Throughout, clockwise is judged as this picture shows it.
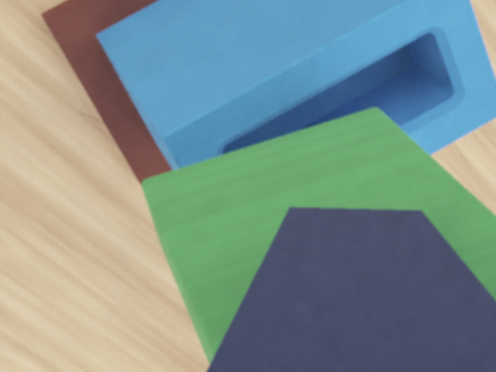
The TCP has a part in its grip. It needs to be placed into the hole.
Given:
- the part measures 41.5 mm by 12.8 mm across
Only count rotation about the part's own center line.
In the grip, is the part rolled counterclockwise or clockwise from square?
Counterclockwise
